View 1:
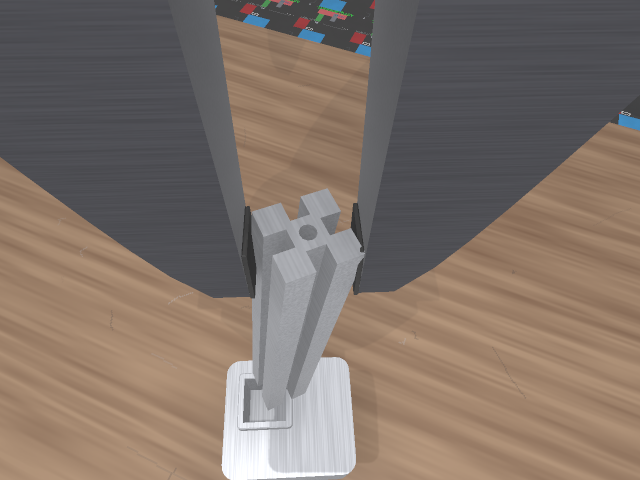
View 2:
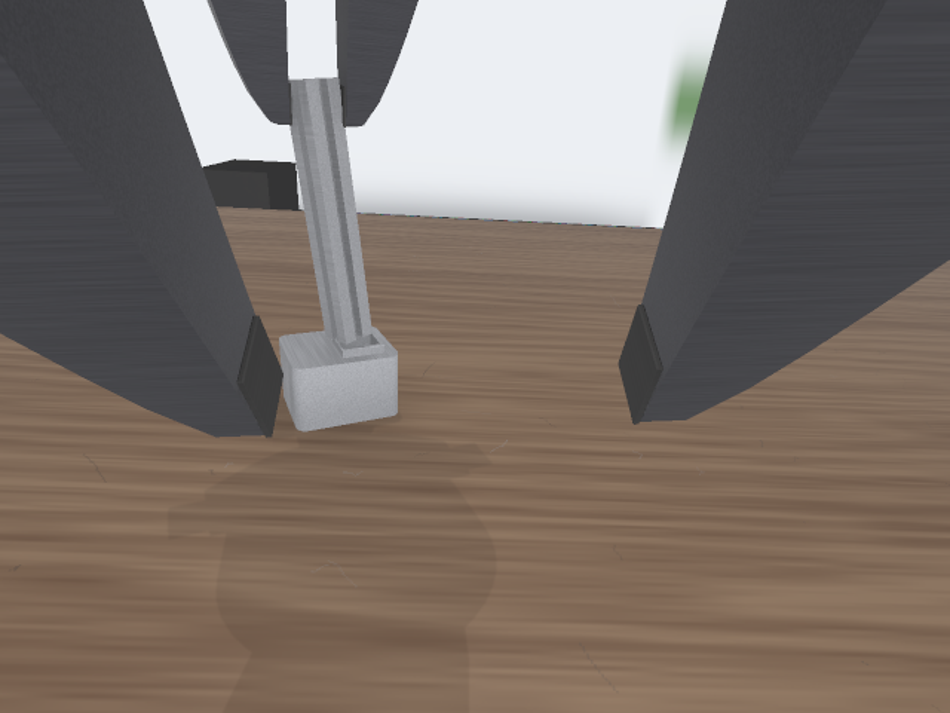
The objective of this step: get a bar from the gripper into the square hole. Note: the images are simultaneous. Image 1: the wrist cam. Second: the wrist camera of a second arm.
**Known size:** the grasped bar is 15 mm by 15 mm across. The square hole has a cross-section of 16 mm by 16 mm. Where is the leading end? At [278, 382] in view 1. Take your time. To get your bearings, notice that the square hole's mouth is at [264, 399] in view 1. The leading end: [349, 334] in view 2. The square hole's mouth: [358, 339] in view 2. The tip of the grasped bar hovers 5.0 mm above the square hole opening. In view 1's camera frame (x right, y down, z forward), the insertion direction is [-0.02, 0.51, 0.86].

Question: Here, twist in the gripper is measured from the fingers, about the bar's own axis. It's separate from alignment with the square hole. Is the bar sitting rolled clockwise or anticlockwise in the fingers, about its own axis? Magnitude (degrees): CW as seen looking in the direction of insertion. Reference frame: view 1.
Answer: 23° anticlockwise
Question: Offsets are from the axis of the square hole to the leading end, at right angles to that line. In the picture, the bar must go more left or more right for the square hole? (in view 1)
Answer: More left
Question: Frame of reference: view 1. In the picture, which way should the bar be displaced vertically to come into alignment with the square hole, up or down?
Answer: Down
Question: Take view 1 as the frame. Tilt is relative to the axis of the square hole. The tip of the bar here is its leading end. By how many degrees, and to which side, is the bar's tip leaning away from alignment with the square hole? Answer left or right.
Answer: 6 degrees, left
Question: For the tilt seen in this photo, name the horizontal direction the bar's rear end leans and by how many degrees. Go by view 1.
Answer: Right, 6°
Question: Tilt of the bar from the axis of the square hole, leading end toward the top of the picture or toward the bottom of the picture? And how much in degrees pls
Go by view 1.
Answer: 1° down
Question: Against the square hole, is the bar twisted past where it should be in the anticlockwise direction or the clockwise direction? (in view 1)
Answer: anticlockwise
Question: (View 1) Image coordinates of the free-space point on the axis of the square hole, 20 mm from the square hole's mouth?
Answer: [259, 387]
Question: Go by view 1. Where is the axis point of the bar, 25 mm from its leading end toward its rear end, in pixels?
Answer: [282, 364]
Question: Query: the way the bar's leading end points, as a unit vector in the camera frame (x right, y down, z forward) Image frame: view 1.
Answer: [-0.13, 0.52, 0.85]
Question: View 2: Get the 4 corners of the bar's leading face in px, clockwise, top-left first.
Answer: [325, 336], [351, 325], [372, 333], [346, 344]
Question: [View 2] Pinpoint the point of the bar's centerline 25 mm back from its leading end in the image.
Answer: [341, 282]
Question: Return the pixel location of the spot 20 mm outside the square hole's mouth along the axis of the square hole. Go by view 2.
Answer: [357, 299]
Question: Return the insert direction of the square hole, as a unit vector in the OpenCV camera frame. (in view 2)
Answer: [-0.05, 0.92, 0.40]
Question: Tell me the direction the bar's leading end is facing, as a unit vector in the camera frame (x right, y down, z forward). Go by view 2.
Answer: [0.04, 0.90, 0.44]
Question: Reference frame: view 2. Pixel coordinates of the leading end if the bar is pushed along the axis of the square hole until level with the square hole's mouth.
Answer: [349, 344]
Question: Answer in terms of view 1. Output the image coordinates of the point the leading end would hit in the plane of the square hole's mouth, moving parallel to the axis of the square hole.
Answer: [279, 385]
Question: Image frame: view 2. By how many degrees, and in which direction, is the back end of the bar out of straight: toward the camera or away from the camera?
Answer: 2°, toward the camera
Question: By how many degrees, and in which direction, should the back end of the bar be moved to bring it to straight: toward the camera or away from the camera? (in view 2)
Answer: 2°, away from the camera
